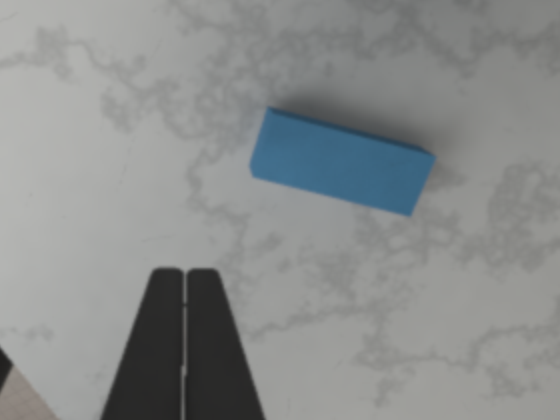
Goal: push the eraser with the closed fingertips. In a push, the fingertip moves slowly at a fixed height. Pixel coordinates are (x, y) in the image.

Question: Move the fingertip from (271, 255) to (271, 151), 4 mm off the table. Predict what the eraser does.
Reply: It slides, and turns clockwise by about 25° (seen from above).
